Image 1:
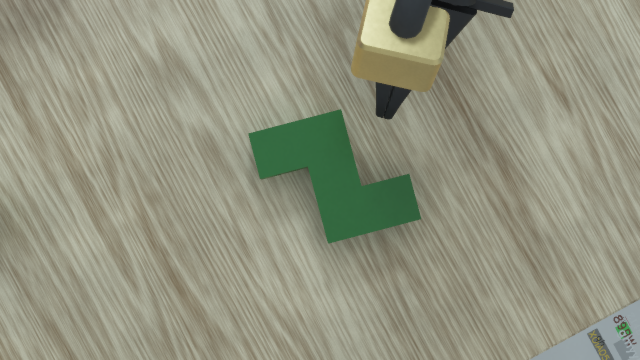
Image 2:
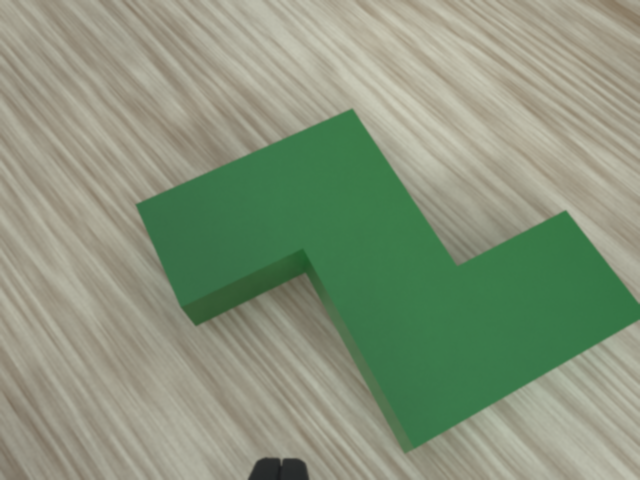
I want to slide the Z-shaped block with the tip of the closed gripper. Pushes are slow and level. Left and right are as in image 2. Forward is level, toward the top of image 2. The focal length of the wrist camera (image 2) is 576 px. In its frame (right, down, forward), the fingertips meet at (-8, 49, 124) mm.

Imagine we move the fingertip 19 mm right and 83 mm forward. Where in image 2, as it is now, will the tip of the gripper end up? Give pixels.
(358, 140)

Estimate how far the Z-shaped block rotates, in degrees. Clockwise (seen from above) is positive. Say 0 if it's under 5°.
29

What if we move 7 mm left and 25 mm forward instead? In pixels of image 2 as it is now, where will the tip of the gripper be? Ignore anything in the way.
(252, 351)

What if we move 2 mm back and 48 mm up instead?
(256, 462)
